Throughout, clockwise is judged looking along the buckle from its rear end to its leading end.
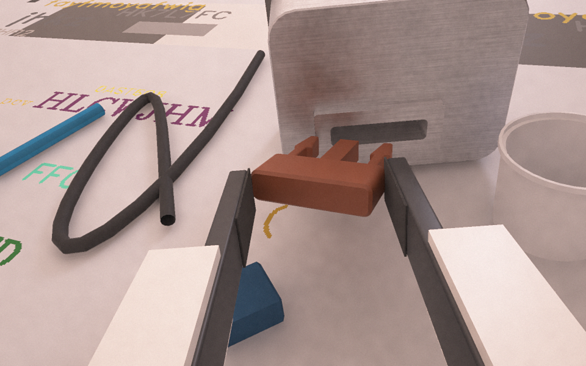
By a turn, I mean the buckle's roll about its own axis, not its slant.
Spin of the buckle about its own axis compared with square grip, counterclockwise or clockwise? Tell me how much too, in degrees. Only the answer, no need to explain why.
3° clockwise
